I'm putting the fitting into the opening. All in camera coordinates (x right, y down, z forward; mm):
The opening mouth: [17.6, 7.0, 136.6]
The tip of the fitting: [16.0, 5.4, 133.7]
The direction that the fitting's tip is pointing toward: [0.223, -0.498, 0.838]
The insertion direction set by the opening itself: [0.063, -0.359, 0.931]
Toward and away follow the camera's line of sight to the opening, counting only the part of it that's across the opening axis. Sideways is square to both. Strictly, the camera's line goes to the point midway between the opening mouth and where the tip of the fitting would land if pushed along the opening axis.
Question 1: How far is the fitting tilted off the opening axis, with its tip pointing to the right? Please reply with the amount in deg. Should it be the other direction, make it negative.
11

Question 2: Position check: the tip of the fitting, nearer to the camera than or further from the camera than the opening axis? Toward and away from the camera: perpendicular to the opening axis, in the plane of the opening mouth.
Nearer

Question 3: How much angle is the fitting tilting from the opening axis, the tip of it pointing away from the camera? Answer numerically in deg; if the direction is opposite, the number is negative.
-8

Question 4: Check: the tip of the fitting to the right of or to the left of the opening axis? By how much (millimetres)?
Left, 1 mm
